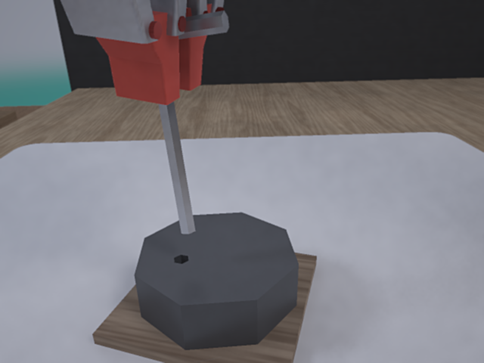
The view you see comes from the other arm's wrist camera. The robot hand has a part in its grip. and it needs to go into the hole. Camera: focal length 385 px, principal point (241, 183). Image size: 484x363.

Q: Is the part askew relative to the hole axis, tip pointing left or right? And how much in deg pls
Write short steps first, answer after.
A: Tip at (188, 231)
30 mm back along its center line: (175, 158)
If it were straight, that would be at (182, 160)
The difference has a component of 5.9 px left
At about 2.75 px/mm, that's 5.9 / 2.75 = 2.1 mm
Its back end leans asin(2.1 / 30) = 4° that way, so its tip points right
So: 4° right
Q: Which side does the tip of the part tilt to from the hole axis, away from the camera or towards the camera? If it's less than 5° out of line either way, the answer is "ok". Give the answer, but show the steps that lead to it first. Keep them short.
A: Tip at (188, 231)
30 mm back along its center line: (175, 158)
If it were straight, that would be at (182, 160)
The difference has a component of 3.6 px away from the camera
At about 0.95 px/mm, that's 3.6 / 0.95 = 3.8 mm
Its back end leans asin(3.8 / 30) = 7° that way, so its tip points towards the camera
So: Towards
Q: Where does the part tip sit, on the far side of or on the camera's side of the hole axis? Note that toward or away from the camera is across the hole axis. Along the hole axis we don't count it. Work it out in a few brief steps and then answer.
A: Tip at (188, 231), hole at (181, 259)
Gap along the axis ≈ 14.2 mm
Pushed straight in, it lands at (191, 261)
Its miss has a component of 3.4 px towards the camera
Scale that way ≈ 1.41 px/mm
Offset = 3.4 / 1.41 = 2.4 mm
So: Camera's side
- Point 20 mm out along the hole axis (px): (177, 217)
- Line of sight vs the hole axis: 55°
